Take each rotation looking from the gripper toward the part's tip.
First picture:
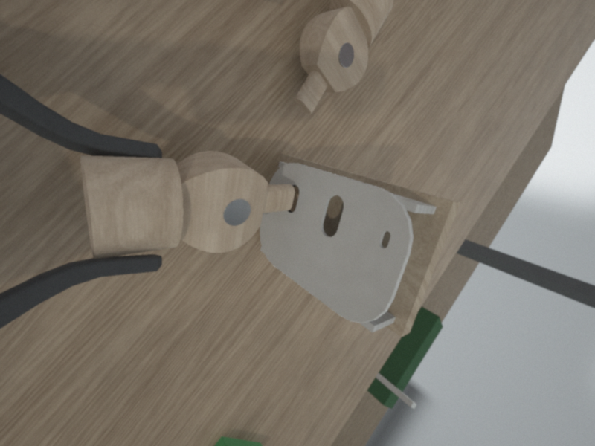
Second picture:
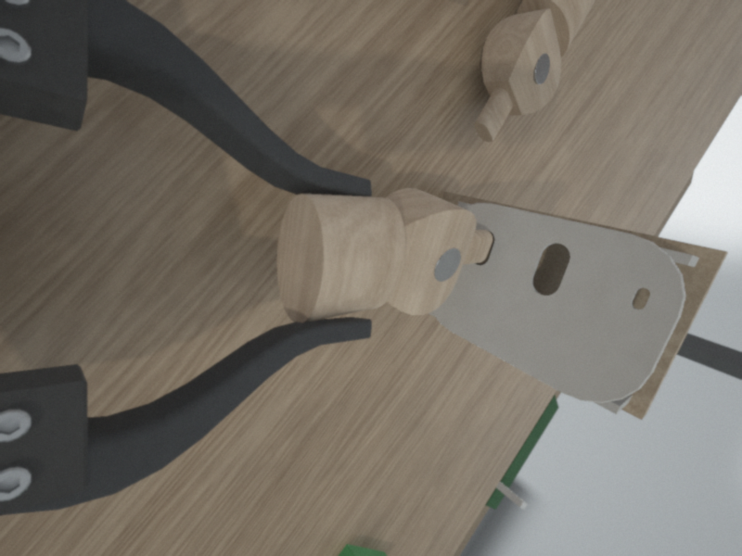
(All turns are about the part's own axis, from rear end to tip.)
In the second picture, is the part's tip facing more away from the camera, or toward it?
away
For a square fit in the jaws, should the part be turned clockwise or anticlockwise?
anticlockwise
